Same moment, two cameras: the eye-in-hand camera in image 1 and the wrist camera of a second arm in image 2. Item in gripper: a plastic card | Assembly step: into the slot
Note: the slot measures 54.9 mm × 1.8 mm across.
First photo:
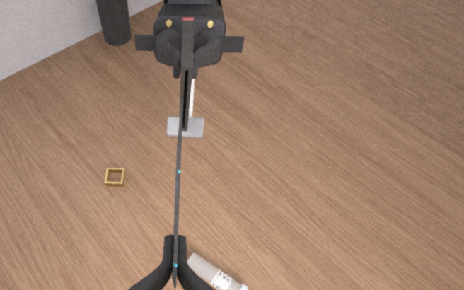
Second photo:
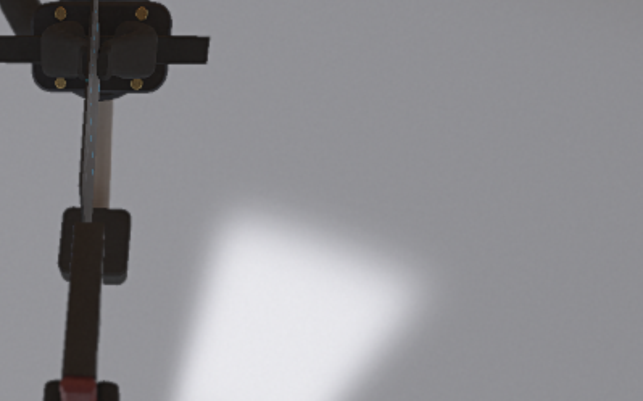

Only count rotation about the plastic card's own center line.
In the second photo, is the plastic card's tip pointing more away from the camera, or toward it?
Toward
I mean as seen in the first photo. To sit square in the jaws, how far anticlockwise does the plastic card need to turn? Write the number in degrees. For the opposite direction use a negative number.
2
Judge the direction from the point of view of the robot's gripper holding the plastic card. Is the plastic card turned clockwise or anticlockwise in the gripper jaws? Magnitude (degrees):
Clockwise, 2°
